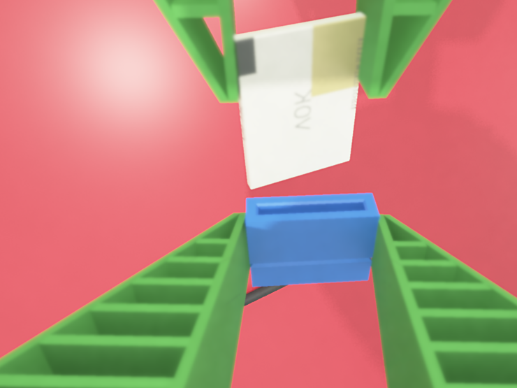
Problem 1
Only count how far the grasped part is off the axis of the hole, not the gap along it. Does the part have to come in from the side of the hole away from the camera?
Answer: Yes

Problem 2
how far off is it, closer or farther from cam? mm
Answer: farther, 2 mm

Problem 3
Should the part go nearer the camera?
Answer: Yes

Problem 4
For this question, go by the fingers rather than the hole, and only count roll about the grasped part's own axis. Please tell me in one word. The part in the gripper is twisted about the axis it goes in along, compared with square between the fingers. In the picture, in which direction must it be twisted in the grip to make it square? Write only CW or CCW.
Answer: CW

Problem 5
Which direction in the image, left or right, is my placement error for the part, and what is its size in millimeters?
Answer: Left, 3 mm

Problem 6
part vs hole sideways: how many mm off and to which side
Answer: 3 mm, left

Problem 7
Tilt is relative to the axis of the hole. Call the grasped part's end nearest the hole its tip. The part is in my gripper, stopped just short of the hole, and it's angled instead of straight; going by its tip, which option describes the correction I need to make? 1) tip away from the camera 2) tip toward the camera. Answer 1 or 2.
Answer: 2

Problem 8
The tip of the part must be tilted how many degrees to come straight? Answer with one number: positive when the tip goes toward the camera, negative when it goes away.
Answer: +5°

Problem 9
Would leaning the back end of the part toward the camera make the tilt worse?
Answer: Yes

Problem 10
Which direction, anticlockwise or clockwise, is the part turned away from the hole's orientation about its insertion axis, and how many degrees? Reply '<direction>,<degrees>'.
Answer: anticlockwise,20
